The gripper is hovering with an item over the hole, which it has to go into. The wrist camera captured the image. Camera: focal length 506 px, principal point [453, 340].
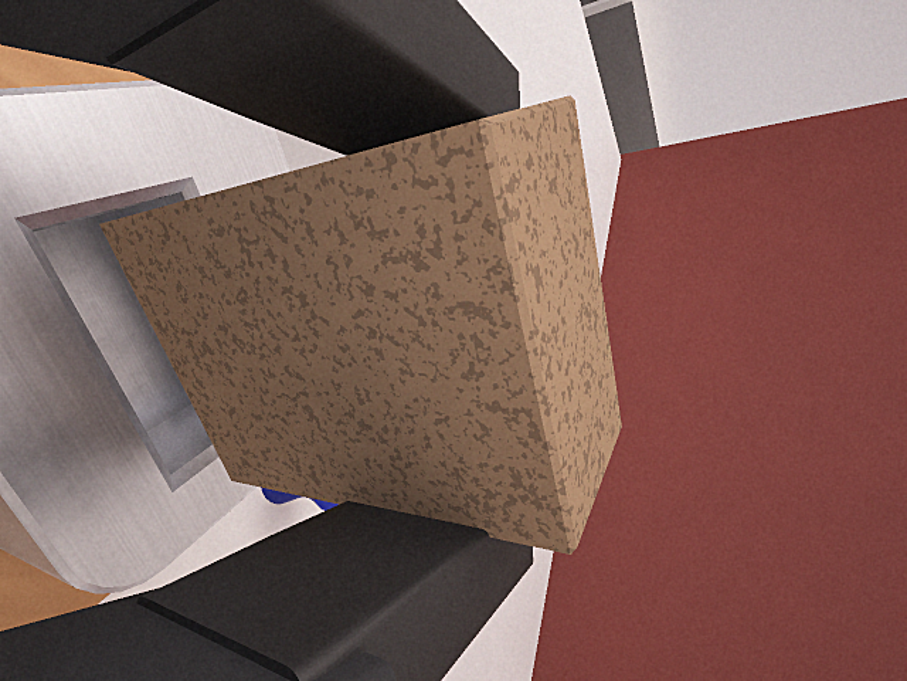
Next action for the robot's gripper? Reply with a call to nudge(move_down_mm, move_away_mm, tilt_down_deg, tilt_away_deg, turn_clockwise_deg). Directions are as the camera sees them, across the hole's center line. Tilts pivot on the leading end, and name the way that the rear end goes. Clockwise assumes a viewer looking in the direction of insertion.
nudge(-0.5, -0.5, 0, 0, 0)

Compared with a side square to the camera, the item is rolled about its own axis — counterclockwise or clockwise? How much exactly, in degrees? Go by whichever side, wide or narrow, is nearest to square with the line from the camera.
24° counterclockwise

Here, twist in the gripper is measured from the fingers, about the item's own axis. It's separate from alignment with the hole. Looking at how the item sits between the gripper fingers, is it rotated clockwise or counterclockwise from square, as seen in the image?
Counterclockwise

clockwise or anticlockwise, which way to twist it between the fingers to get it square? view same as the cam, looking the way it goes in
clockwise
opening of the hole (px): [182, 331]
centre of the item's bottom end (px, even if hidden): [232, 332]
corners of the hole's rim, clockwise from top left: [37, 228], [187, 189], [279, 400], [177, 476]
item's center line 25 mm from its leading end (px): [347, 328]
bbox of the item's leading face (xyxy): [103, 191, 319, 475]
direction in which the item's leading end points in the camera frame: [-0.85, 0.01, 0.53]
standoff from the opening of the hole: 12.9 mm
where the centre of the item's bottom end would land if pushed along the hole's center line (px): [185, 333]
